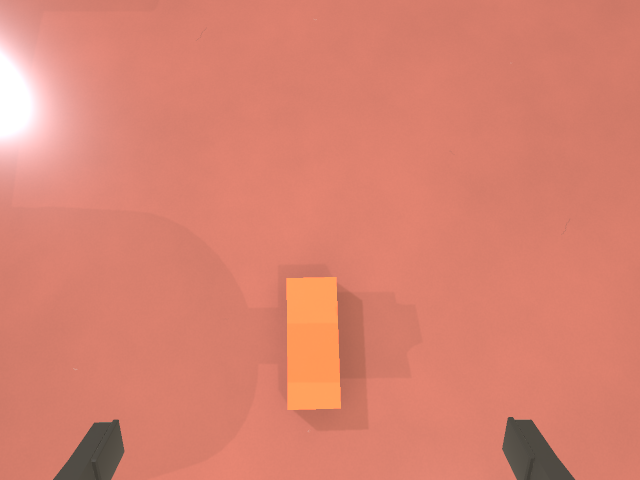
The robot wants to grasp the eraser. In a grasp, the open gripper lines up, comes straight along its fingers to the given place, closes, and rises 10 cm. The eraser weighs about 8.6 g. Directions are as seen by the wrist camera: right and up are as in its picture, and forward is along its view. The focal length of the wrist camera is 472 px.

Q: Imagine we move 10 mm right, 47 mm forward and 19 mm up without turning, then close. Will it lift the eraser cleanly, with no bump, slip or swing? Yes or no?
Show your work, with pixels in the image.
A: Open fingertips: (200, 335) and (483, 334)
Their height above the table: 12 mm
Way in: clear.
The fingers overlap it by 2 mm from their tips.
Width at the pads: 19 mm
Once gripped, the pads press on it head-on.
Weight: about 8.6 g
Center of mass: (312, 341)
The pads can hold that.
Answer: Yes

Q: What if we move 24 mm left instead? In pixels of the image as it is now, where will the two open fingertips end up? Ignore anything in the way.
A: (38, 435) and (420, 432)

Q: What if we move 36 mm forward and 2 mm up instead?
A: (164, 387) and (465, 385)

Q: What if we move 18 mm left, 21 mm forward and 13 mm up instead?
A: (94, 368) and (424, 366)

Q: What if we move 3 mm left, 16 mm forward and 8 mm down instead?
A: (133, 439) and (475, 437)

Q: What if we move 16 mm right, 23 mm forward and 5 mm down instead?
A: (198, 420) and (524, 418)

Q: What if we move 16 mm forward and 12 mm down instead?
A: (143, 452) and (486, 450)
